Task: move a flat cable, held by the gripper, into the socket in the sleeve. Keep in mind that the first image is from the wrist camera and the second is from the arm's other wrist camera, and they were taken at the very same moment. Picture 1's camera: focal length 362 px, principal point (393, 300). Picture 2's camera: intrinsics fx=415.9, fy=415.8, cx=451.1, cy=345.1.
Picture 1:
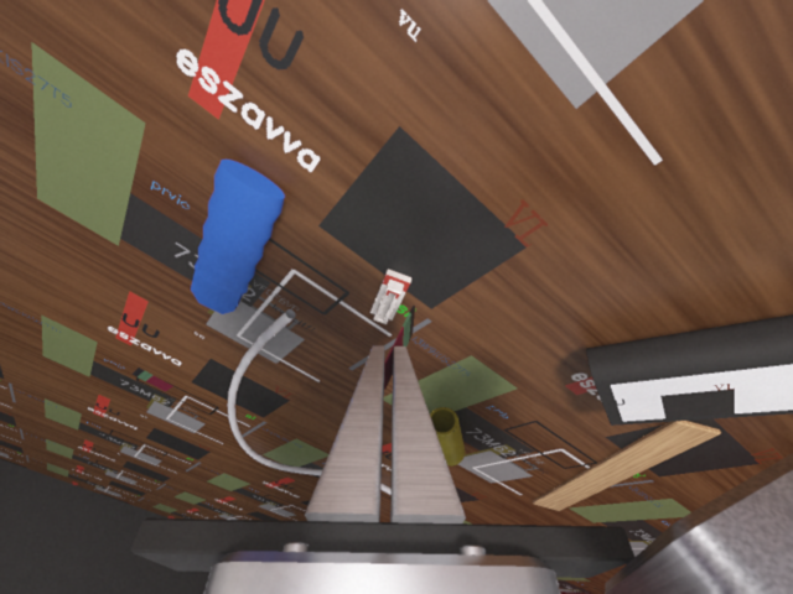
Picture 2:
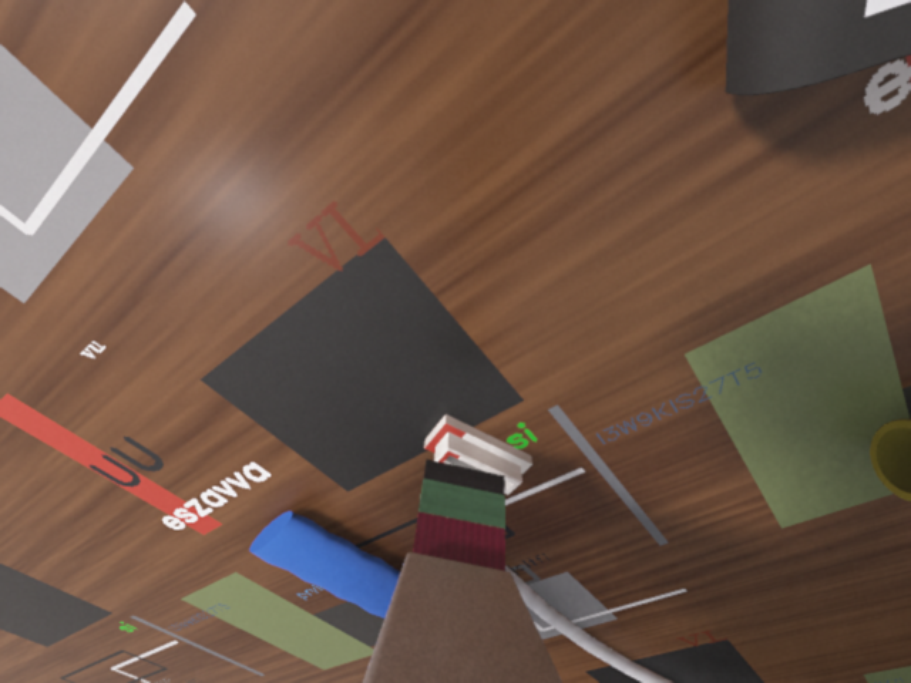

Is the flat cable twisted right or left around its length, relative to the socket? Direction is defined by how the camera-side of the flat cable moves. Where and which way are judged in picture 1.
Left

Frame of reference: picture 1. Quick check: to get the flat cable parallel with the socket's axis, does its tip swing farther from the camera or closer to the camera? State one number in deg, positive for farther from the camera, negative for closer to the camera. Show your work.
Tip at (412, 320)
20 mm back along its center line: (391, 363)
If it were straight, that would be at (402, 366)
The difference has a component of 1.2 px farther from the camera
At about 1.75 px/mm, that's 1.2 / 1.75 = 0.7 mm
Its tail end leans asin(0.7 / 20) = 2° that way, so its tip points closer to the camera
Answer: 2

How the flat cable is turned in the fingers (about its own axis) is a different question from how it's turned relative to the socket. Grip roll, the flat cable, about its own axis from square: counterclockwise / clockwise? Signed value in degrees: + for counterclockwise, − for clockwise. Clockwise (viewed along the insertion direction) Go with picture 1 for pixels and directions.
0

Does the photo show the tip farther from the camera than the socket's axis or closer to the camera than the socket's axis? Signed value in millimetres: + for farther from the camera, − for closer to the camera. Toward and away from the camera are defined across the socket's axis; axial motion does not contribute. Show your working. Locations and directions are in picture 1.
Picture 1: tip at (412, 320), socket at (386, 307)
Picture 2: tip at (465, 468), socket at (479, 473)
Let g be the gap along the axis, d the offset away from picture 1's camera, and s the offset to the right in picture 1
s ≈ 10.6 mm
In picture 1 it looks 1.7 mm out along the axis: 0.75 g + 0.66 d - 0.03 s = 1.7
In picture 2 it looks -2.5 mm across the axis (right is positive): 0.9 d + 0.43 s = -2.5
Solving: g = 9.6 mm, d = -7.8 mm
Answer: -7.8

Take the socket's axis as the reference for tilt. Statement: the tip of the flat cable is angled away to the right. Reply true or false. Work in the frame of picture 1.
true

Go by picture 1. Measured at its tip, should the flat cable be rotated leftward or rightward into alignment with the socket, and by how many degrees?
Leftward, 11°

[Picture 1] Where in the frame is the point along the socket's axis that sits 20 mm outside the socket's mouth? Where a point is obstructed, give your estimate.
(374, 348)

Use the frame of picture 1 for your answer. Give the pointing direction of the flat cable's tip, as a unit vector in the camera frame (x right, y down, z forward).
[0.38, -0.67, 0.64]

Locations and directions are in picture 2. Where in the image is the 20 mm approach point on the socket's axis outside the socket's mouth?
(480, 559)

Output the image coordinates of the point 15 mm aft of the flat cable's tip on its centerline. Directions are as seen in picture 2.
(460, 550)

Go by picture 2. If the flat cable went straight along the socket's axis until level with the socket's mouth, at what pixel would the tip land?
(466, 431)

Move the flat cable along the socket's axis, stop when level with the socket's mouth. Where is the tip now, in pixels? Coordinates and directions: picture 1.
(417, 300)
